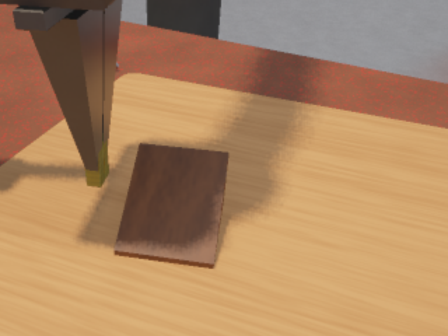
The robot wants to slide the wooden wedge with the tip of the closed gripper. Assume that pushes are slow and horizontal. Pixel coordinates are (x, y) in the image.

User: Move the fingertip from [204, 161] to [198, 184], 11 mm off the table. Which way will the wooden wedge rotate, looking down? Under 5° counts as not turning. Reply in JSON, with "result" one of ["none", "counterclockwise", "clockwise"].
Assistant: {"result": "clockwise"}
